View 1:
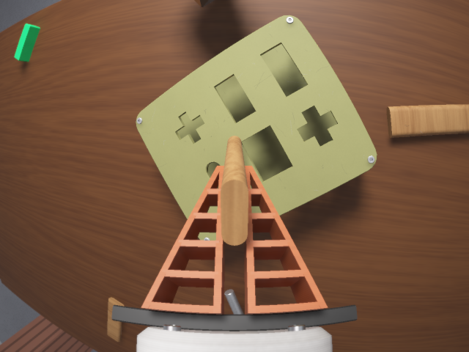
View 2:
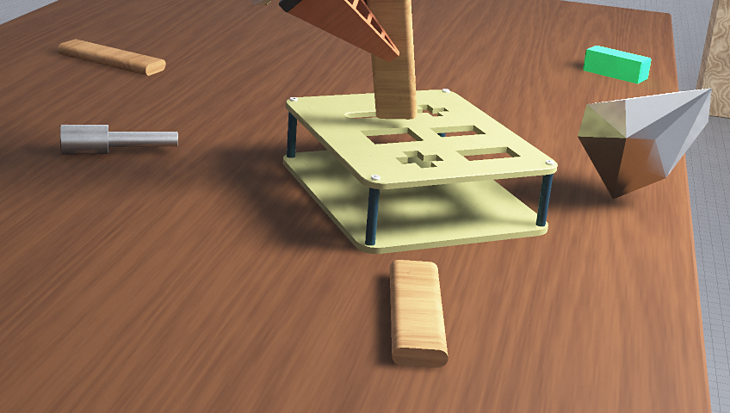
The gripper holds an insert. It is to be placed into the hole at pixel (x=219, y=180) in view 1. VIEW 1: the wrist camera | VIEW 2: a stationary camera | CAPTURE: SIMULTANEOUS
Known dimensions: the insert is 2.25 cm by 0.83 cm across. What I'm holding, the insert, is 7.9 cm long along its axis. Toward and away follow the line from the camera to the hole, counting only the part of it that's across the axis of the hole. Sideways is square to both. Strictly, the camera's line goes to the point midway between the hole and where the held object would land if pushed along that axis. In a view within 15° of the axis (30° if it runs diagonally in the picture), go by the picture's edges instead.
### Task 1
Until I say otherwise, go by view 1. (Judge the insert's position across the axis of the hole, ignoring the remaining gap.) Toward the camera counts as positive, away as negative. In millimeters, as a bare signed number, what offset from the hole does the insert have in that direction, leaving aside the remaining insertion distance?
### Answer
19.0

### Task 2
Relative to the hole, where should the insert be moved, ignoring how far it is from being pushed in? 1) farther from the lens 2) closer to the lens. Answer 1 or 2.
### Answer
1

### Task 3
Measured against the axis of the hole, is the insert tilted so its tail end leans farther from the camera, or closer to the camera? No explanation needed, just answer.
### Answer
closer

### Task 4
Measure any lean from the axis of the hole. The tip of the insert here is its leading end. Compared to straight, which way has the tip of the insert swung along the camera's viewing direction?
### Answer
Away from the camera

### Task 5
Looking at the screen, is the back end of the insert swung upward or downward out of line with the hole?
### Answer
downward

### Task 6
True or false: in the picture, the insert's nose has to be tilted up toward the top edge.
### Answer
False

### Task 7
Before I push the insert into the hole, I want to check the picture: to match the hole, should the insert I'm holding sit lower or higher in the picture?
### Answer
lower

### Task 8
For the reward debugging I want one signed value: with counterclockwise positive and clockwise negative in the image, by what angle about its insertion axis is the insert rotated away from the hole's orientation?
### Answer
-31°

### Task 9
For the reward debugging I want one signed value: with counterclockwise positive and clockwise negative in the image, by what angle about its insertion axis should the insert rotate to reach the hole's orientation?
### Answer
31°
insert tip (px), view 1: (234, 154)
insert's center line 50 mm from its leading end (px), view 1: (234, 182)
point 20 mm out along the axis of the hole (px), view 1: (208, 187)
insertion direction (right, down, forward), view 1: [0.25, -0.20, 0.95]
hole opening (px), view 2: (366, 114)
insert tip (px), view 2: (396, 115)
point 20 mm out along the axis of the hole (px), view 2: (369, 79)
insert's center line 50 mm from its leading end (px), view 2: (390, 32)
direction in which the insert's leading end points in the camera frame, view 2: [0.08, 0.80, 0.59]
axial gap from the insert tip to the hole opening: 5.4 mm
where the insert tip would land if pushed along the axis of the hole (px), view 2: (395, 124)
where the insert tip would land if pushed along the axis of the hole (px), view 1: (236, 153)
